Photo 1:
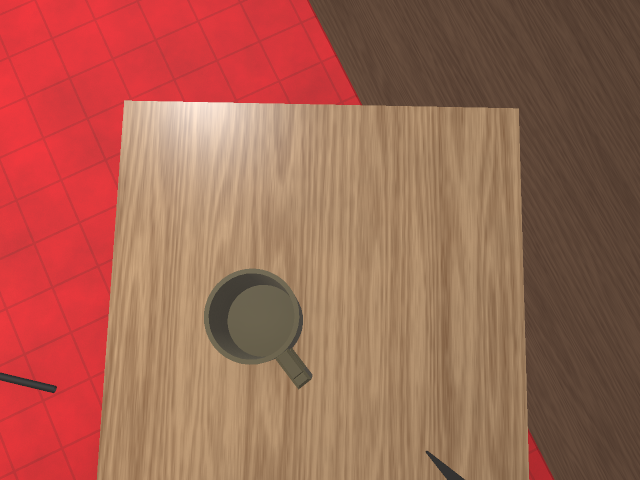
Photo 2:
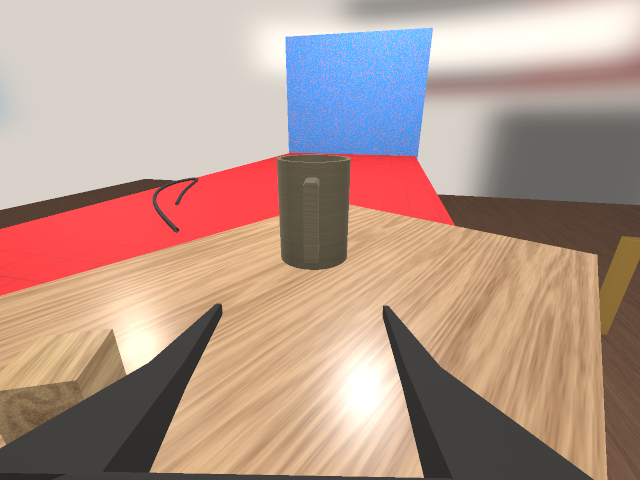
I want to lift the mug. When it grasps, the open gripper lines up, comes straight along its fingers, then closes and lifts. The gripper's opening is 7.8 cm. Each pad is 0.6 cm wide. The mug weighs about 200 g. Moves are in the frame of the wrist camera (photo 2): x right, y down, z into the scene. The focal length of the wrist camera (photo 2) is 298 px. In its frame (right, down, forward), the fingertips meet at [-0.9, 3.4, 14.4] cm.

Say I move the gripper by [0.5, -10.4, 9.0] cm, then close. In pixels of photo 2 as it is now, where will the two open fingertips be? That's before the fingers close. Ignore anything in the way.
[265, 150] and [364, 151]

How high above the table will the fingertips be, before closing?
10.7 cm

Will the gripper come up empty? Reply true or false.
true
